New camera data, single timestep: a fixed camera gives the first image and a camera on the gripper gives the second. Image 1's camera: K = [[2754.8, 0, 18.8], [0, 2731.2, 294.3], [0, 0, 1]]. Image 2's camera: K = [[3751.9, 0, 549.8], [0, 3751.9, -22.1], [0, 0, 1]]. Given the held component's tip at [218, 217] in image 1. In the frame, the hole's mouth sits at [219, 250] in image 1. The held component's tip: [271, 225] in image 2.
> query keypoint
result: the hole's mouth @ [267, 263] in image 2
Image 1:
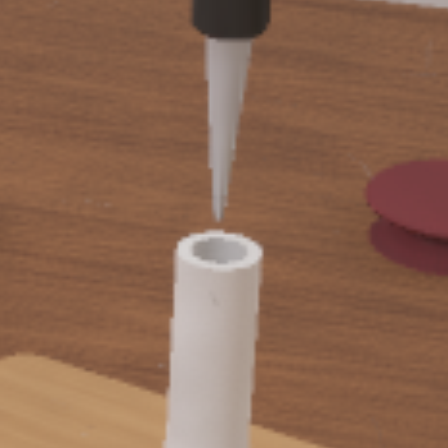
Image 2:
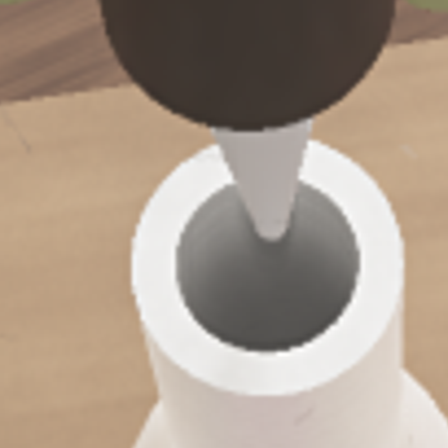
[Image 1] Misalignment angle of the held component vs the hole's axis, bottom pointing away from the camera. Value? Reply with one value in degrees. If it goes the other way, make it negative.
-0.1

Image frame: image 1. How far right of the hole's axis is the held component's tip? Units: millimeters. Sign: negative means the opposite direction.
-0.5
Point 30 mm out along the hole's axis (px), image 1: [229, 95]
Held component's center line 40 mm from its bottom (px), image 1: [231, 6]
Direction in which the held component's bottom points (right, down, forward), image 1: [-0.02, 0.89, 0.45]
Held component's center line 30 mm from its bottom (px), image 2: [253, 41]
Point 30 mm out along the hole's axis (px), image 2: [247, 91]
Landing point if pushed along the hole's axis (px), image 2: [275, 257]
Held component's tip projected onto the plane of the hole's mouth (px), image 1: [216, 250]
